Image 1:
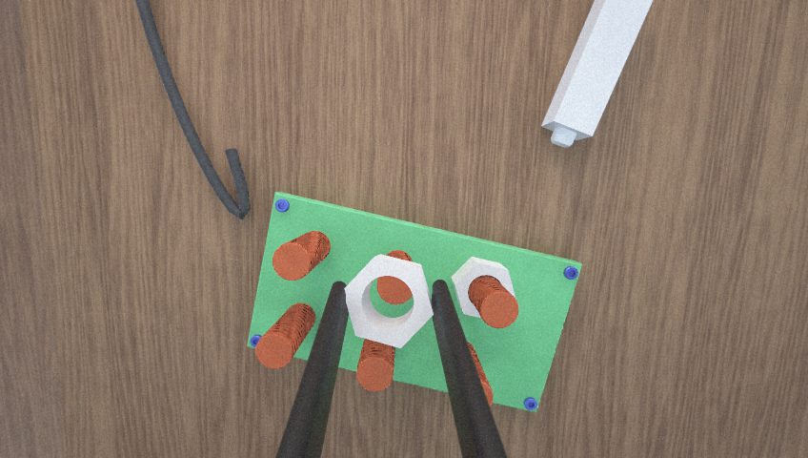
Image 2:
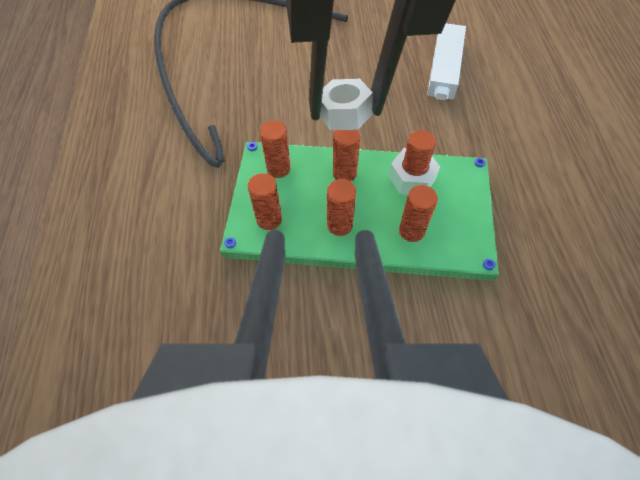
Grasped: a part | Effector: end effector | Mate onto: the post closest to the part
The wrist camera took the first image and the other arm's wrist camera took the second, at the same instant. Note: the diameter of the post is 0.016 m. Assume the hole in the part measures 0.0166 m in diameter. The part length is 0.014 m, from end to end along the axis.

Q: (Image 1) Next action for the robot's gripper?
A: Swing the part's rear end 5° right and 8° farther from the camera, pivoting on its leading end. Move the part 1 mm right and 2 mm farther from the camera. Then slide it straight on.
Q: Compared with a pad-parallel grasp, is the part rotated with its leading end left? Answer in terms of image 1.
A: No
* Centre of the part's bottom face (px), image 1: (392, 294)
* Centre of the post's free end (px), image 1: (395, 286)
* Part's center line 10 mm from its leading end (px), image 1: (388, 299)
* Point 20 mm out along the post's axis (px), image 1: (394, 305)
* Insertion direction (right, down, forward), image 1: [0.02, -0.12, 0.99]
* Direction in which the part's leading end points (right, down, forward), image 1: [0.10, 0.03, 0.99]
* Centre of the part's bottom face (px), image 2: (345, 114)
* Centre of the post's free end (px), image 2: (346, 134)
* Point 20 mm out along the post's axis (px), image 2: (348, 108)
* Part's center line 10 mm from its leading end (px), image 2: (344, 99)
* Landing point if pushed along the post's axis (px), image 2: (345, 132)
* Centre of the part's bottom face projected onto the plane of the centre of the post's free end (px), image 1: (393, 282)
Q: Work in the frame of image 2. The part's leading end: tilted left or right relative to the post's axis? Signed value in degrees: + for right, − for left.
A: 6
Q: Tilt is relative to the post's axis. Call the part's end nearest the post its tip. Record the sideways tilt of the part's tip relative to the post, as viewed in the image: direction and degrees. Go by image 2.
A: Right, 6°
